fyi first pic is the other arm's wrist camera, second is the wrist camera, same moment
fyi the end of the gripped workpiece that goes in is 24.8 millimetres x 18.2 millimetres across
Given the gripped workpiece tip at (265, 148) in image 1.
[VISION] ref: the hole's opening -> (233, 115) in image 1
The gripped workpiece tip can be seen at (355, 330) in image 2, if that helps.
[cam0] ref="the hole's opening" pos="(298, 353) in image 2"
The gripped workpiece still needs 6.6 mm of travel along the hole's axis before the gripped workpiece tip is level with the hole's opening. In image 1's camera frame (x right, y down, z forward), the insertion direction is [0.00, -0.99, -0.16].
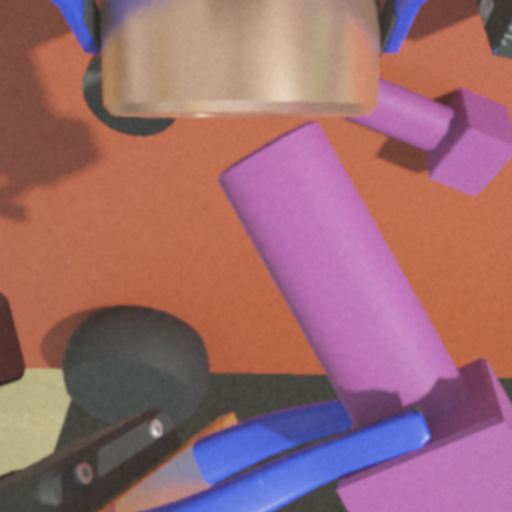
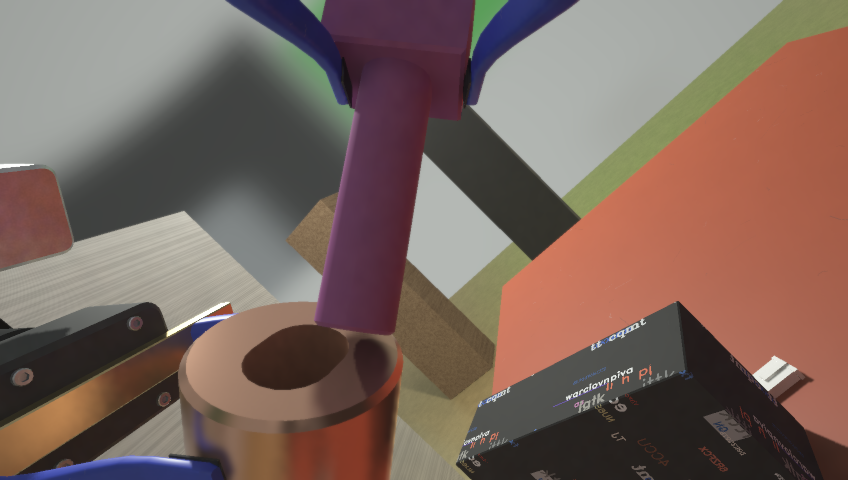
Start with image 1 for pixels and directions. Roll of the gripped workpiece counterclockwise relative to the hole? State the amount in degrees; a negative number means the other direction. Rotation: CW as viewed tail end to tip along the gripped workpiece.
14
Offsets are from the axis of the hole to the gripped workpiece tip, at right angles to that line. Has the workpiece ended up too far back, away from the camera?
Yes
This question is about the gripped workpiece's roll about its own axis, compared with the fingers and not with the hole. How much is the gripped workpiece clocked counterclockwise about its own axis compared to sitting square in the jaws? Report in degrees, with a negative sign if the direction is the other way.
-3
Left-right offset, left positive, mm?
-6.6 mm
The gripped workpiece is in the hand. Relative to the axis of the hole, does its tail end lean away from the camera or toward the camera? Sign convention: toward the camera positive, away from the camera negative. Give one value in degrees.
9
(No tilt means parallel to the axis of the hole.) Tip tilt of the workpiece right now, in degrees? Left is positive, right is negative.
+29°
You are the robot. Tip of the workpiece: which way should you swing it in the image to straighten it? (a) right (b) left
a
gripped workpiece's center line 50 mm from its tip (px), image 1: (380, 352)
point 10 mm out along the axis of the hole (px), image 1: (233, 167)
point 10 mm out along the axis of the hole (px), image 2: (298, 316)
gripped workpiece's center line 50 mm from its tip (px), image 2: (389, 137)
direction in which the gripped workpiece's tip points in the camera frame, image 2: [-0.15, 0.97, -0.19]
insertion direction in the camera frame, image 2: [-0.11, 0.94, 0.33]
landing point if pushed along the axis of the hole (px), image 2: (353, 353)
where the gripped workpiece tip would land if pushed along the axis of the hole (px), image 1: (265, 117)
